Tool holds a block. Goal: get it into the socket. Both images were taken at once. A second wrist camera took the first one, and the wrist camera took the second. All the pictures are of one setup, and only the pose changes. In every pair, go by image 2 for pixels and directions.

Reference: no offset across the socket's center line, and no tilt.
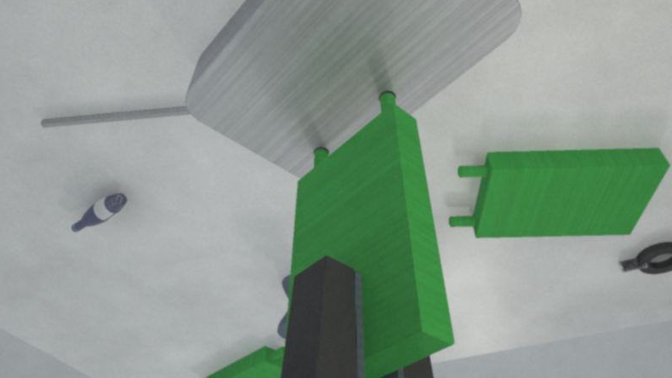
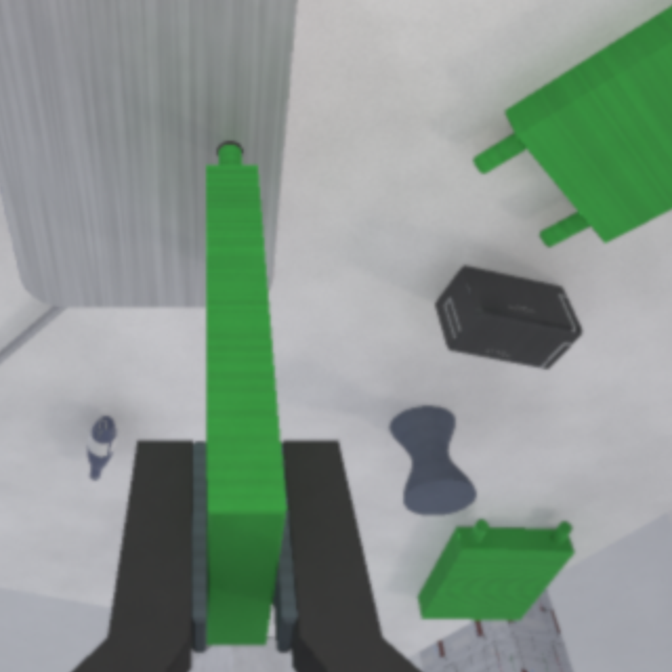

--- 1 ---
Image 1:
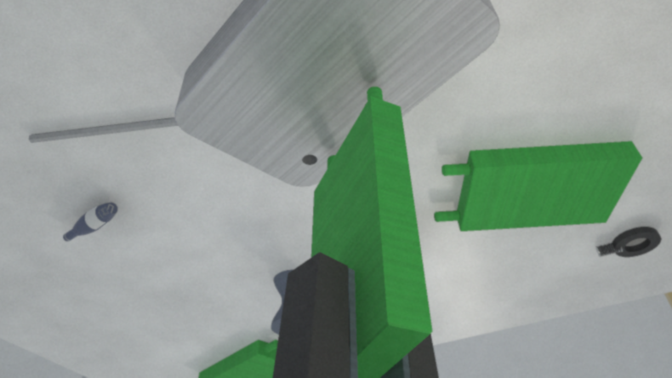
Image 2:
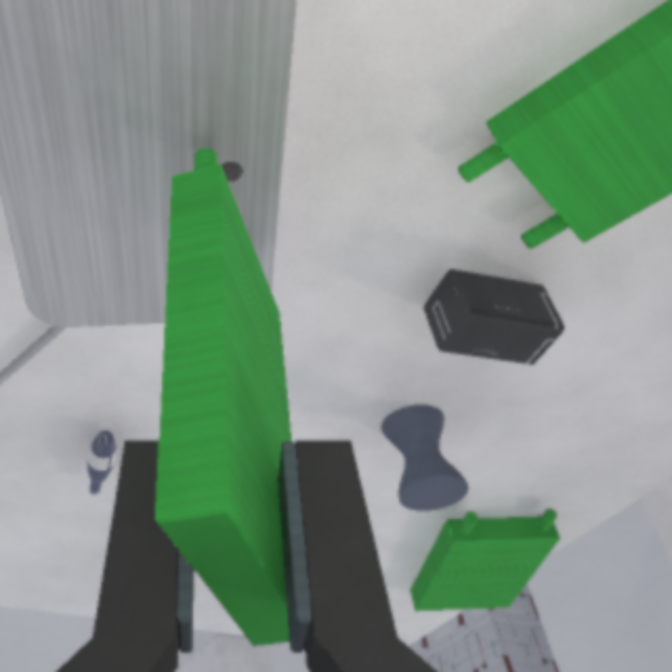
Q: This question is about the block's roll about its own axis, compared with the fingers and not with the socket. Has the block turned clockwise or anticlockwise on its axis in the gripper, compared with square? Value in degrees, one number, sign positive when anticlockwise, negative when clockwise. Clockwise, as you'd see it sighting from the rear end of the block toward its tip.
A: 18
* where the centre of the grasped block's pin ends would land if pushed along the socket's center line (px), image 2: (228, 205)
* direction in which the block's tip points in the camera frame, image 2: [0.00, -0.68, 0.74]

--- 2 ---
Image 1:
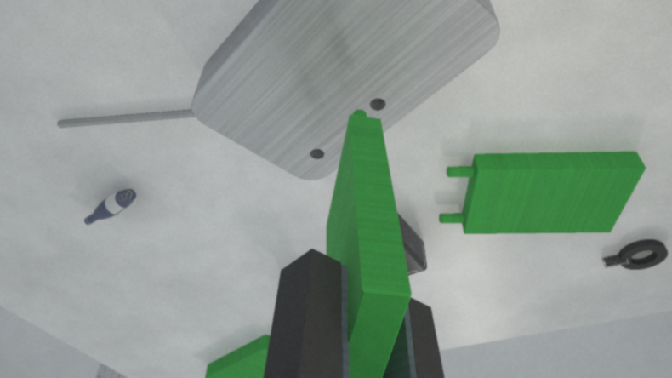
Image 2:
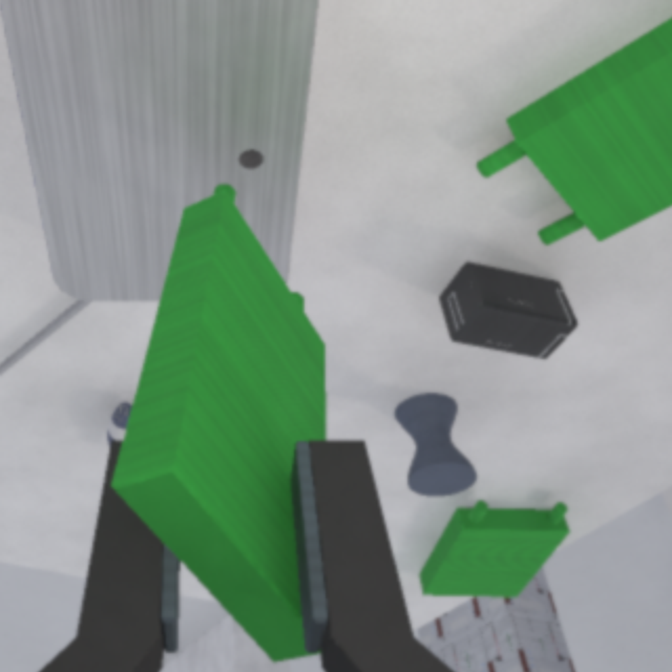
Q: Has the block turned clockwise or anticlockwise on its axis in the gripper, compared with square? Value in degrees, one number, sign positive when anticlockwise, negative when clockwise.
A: 31
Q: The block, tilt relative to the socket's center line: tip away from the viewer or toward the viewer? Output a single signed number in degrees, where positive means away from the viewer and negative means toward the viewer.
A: 11
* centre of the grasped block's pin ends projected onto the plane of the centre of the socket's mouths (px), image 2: (258, 215)
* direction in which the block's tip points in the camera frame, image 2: [0.12, -0.55, 0.83]
